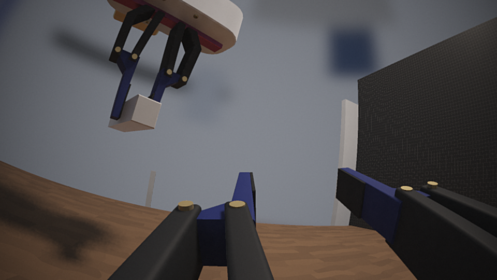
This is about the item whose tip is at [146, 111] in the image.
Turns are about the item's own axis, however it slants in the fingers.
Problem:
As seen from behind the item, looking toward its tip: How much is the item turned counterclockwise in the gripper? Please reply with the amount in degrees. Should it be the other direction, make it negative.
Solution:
0
